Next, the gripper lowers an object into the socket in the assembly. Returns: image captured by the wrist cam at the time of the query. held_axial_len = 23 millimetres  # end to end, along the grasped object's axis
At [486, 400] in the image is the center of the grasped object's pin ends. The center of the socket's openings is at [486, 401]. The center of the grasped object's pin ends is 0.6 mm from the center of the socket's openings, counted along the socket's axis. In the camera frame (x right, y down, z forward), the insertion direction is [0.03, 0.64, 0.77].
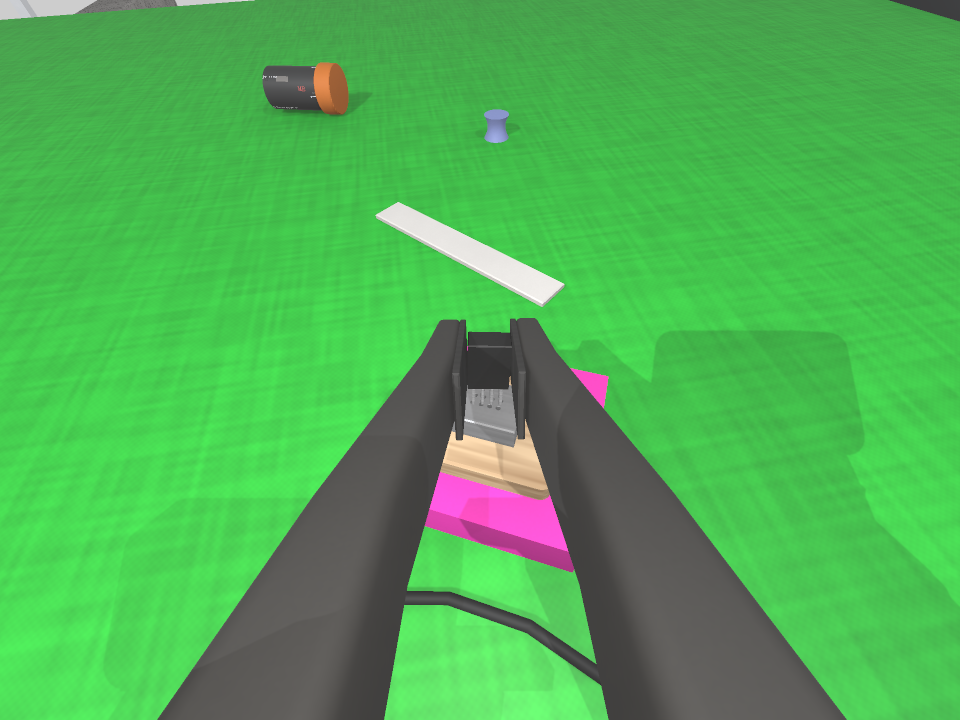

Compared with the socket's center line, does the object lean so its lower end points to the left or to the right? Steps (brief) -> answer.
Lower end at [486, 400]
20 mm back along its center line: [489, 347]
If it were straight, that would be at [485, 355]
The difference has a component of 4.2 px to the right
At about 3.93 px/mm, that's 4.2 / 3.93 = 1.1 mm
Its upper end leans asin(1.1 / 20) = 3° that way, so its lower end points to the left
Answer: Left

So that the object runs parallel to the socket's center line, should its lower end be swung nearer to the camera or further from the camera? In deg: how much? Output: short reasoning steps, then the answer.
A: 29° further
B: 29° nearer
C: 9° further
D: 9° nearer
Lower end at [486, 400]
20 mm back along its center line: [489, 347]
If it were straight, that would be at [485, 355]
The difference has a component of 9.0 px further from the camera
At about 2.99 px/mm, that's 9.0 / 2.99 = 3.0 mm
Its upper end leans asin(3.0 / 20) = 9° that way, so its lower end points nearer to the camera
Answer: C

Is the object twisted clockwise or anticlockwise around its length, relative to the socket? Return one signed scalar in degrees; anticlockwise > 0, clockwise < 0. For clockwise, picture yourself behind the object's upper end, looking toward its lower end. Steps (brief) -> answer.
Across its lower end, its midline runs from [472, 400] to [501, 400]
Matched to the socket, that would run from [472, 396] to [500, 403]
So it's rolled about 17° anticlockwise
Answer: 17

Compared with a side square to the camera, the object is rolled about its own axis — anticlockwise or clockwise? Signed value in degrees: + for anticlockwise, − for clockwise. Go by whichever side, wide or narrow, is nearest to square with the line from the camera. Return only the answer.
3

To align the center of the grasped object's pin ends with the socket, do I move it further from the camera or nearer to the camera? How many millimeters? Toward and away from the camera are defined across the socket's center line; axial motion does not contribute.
0.0 mm

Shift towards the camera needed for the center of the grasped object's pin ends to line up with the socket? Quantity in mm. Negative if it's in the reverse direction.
0.0
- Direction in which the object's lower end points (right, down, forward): [-0.02, 0.75, 0.66]
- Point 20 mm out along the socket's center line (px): [485, 357]
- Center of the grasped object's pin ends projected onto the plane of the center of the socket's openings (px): [486, 401]
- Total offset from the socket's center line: 0.0 mm
